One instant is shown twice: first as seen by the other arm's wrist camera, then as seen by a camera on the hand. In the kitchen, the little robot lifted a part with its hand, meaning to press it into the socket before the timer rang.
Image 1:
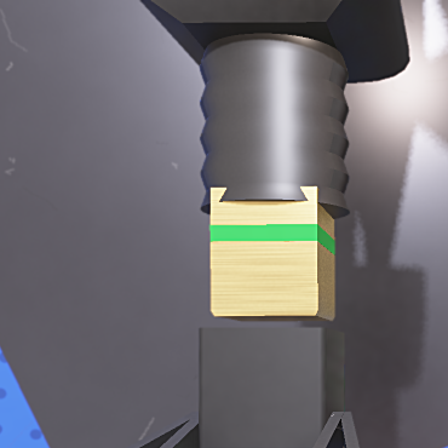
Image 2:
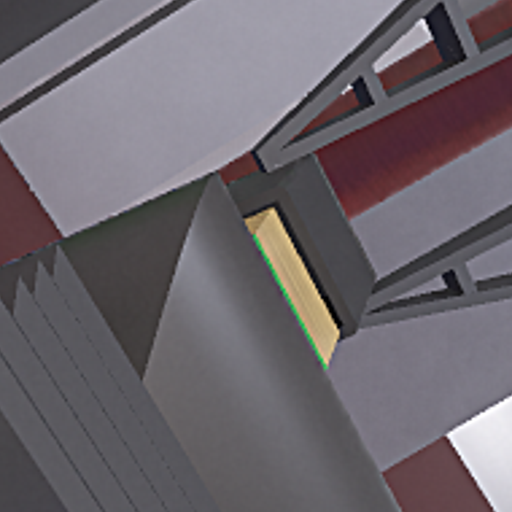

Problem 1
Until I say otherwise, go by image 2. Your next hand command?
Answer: It's lined up and straight, so slide it straight in.
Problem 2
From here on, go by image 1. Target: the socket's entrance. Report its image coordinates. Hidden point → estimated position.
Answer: x=276, y=330
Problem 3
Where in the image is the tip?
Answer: x=277, y=318
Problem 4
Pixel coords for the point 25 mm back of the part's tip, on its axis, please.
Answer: x=276, y=205
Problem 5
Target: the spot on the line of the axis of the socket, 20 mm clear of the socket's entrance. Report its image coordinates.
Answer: x=276, y=240
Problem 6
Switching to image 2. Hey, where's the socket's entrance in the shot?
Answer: x=266, y=283
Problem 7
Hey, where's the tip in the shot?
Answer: x=263, y=288
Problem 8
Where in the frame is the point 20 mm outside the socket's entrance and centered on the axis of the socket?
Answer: x=239, y=326
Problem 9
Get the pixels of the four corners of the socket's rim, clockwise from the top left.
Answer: x=186, y=240, x=277, y=200, x=344, y=326, x=255, y=363
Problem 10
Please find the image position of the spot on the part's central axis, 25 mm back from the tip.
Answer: x=229, y=345
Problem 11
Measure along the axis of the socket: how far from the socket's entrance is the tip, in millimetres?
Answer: 2.7 mm
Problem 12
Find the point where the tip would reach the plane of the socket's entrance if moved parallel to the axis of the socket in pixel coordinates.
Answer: x=266, y=283
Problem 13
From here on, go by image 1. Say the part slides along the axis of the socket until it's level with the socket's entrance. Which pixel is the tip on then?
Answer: x=277, y=330
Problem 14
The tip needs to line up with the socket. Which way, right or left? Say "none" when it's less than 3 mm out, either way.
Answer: none
